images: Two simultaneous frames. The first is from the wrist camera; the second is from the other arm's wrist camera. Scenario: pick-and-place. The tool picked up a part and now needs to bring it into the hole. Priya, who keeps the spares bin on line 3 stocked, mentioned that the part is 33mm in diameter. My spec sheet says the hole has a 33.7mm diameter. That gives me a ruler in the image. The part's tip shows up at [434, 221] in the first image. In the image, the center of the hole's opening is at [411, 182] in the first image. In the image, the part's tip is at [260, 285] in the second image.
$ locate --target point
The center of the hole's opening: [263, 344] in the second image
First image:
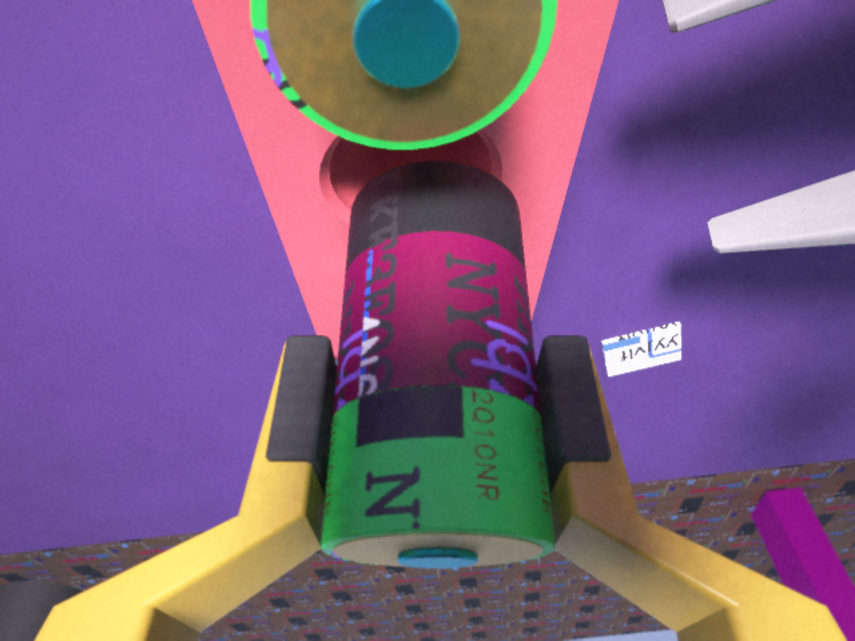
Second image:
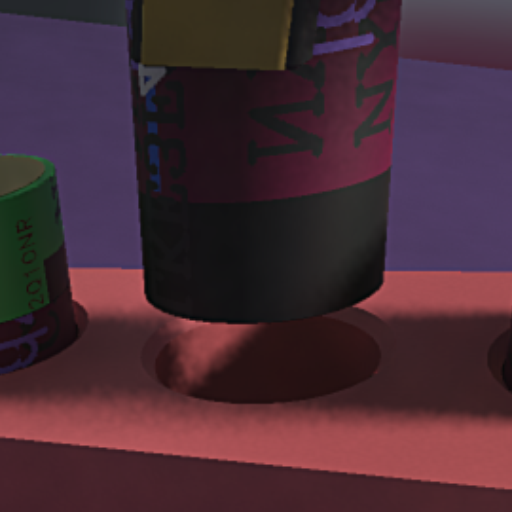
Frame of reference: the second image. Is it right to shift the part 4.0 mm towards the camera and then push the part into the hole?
No. That move goes the wrong way. Tilt the part's tail end 4 deg towards the camera, pivoting on its tip. Shift the part 4.0 mm away from the camera. Then push it straight in.
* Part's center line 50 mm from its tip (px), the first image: [437, 476]
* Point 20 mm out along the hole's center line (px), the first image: [417, 260]
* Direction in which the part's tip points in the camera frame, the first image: [0.00, -0.86, 0.51]
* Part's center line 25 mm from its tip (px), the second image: [259, 98]
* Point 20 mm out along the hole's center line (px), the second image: [262, 216]
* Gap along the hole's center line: 11.3 mm
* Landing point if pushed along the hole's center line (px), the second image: [261, 356]
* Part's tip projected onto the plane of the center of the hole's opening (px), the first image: [430, 179]
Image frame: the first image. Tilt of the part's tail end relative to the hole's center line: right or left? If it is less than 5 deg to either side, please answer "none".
none
